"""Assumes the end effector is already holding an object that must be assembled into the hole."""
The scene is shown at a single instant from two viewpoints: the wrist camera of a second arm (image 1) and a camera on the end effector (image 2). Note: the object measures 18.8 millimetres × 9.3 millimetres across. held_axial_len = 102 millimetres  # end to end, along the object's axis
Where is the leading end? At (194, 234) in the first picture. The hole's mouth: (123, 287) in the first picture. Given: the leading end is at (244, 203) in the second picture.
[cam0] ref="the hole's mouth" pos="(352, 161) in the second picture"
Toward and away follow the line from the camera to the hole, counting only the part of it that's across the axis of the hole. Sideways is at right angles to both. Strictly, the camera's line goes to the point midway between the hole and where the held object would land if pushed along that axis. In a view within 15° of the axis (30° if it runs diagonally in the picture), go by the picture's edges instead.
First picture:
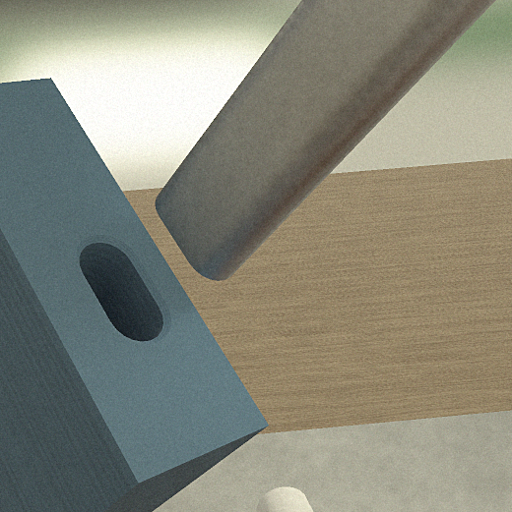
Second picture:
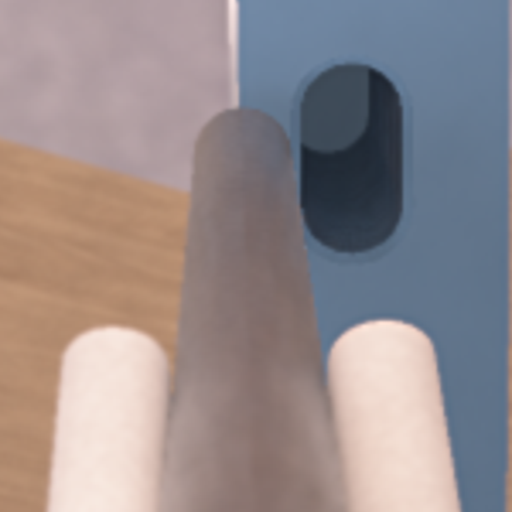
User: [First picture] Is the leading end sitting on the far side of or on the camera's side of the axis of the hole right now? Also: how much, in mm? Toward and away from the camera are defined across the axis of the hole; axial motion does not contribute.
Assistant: 11 mm to the far side
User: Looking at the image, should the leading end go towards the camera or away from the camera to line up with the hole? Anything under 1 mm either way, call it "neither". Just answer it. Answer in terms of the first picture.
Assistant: Towards
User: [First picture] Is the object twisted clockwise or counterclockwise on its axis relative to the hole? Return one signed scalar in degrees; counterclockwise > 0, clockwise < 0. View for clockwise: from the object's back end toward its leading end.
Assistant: 0
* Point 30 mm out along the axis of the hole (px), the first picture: (214, 173)
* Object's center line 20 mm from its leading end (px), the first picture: (260, 155)
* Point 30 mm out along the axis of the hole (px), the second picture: (375, 240)
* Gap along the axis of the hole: 10 mm
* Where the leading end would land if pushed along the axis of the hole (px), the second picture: (243, 179)
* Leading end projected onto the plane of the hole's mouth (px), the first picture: (167, 266)
